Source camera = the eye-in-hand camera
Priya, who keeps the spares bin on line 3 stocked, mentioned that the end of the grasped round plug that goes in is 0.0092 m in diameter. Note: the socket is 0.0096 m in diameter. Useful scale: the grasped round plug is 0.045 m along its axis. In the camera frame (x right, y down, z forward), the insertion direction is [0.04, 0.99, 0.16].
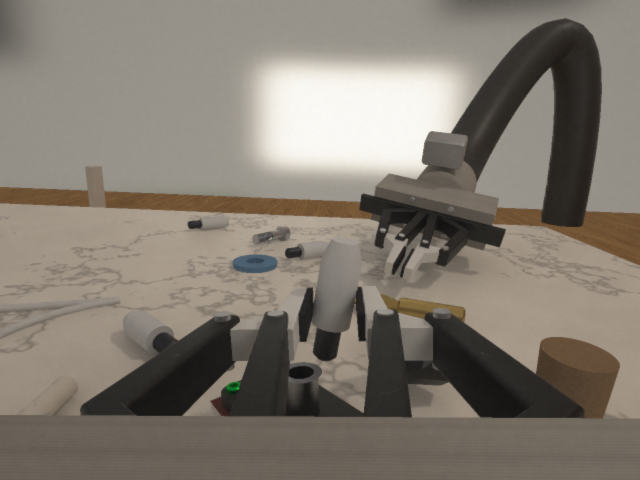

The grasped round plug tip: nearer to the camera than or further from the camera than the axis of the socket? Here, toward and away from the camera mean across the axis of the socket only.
further
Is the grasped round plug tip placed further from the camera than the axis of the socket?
yes
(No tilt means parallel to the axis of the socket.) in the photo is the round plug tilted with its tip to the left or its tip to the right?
left
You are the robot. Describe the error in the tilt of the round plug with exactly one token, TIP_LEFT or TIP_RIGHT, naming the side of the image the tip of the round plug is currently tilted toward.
TIP_LEFT
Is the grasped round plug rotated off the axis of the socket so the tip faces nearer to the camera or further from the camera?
further
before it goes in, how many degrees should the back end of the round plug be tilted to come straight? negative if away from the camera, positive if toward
-5°
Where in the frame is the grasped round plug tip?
(324, 356)
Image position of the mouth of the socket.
(300, 372)
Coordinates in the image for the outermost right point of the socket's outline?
(314, 371)
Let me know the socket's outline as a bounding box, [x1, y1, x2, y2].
[287, 365, 314, 379]
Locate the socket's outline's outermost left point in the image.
(287, 373)
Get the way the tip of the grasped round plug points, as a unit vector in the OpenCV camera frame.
[-0.16, 0.96, 0.24]
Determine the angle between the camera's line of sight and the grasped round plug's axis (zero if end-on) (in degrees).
60°
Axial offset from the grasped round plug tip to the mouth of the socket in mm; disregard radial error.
2 mm
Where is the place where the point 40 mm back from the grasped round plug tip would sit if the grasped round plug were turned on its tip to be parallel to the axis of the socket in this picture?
(320, 252)
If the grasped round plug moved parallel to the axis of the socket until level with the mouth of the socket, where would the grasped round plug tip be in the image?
(324, 361)
